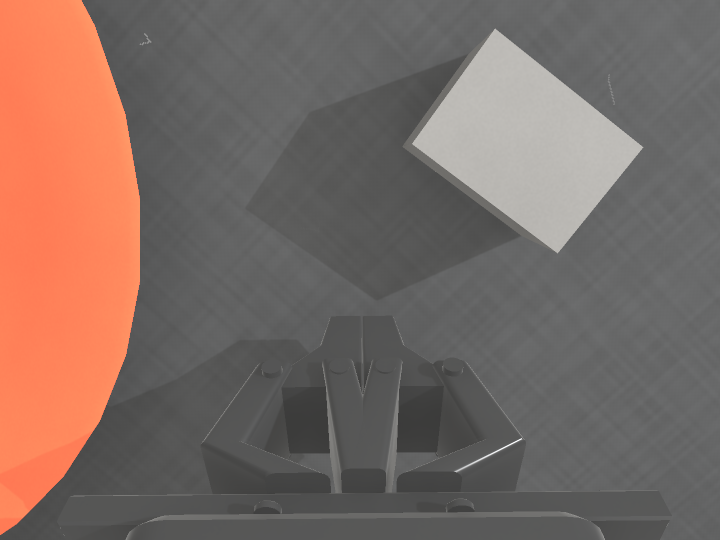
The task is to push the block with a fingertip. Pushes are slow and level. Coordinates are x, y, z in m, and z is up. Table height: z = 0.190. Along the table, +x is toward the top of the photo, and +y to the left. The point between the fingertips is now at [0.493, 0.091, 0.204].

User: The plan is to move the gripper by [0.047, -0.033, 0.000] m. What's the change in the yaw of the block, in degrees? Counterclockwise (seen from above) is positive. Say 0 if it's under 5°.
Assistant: 0
